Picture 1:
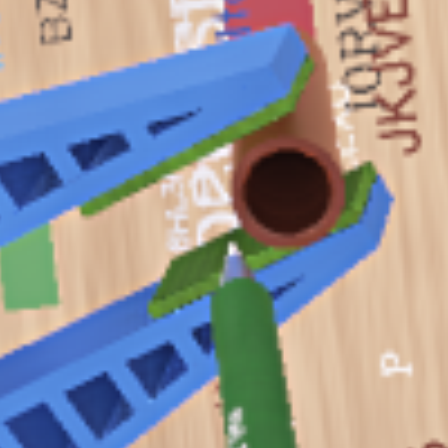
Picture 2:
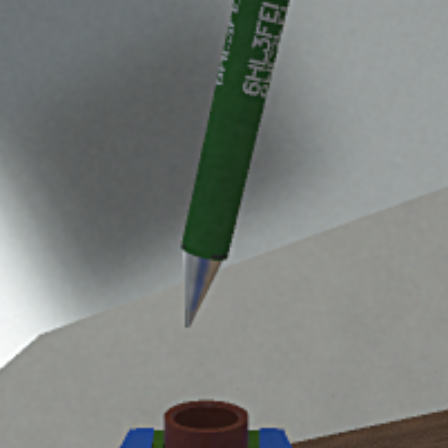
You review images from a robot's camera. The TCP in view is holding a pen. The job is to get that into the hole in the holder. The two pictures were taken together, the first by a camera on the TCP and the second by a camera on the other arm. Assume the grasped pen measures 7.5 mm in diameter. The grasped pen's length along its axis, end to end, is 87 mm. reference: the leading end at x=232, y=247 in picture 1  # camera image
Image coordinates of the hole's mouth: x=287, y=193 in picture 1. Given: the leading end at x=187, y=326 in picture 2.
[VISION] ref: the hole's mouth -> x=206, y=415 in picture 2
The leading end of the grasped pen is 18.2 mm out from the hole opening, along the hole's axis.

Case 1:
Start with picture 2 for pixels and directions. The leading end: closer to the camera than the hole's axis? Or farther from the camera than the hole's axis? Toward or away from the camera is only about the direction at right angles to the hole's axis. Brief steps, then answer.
Picture 2: leading end at x=187, y=326, hole at x=206, y=415
Picture 1: leading end at x=232, y=247, hole at x=287, y=193
Let g be the gap along the axis, d the offset away from picture 2's camera, and s the offset to the right in picture 2
s ≈ -3.2 mm
In picture 2 it looks 14.4 mm out along the axis: 0.93 g + 0.38 d = 14.4
In picture 1 it looks -7.2 mm across the axis (right is positive): 0.87 d + 0.49 s = -7.2
Solving: g = 18.1 mm, d = -6.5 mm
Answer: Closer

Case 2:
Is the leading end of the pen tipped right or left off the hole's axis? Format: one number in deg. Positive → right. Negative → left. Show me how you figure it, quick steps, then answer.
Leading end at x=187, y=326
30 mm back along its center line: x=230, y=139
If it were straight, that would be at x=185, y=132
The difference has a component of 44.5 px right
At about 6.72 px/mm, that's 44.5 / 6.72 = 6.6 mm
Its back end leans asin(6.6 / 30) = 13° that way, so its leading end points left
Answer: -13

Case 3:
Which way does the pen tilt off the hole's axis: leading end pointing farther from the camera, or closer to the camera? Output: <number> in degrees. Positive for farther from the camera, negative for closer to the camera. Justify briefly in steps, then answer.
If it were straight, the pen would be seen about 73° from end-on
It's seen about 71° from end-on
Its back end leans 73 - 71 = 2° closer to the camera, so its leading end points farther from the camera
Answer: +2
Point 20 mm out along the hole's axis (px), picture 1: x=291, y=245
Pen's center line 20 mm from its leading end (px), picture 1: x=246, y=340
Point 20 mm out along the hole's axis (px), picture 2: x=206, y=305
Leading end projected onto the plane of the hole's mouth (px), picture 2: x=188, y=429
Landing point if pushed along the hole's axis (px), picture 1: x=233, y=200

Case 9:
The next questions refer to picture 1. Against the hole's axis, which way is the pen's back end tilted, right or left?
Right

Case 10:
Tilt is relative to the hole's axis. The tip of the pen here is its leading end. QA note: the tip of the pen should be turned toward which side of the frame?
Right
